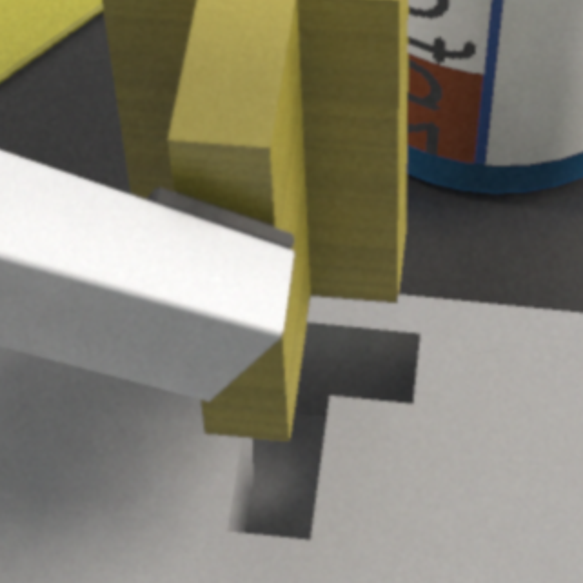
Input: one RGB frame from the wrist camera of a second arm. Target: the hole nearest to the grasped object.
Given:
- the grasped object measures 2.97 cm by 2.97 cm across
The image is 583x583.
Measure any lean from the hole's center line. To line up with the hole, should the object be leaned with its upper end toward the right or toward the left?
Its upper end should be leaned toward the right.

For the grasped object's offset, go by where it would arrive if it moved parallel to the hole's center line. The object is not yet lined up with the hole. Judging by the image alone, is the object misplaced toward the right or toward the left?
Toward the left

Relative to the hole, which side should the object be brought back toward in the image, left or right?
Right

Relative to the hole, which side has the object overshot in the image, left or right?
Left

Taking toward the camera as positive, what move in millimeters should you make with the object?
3.6 mm
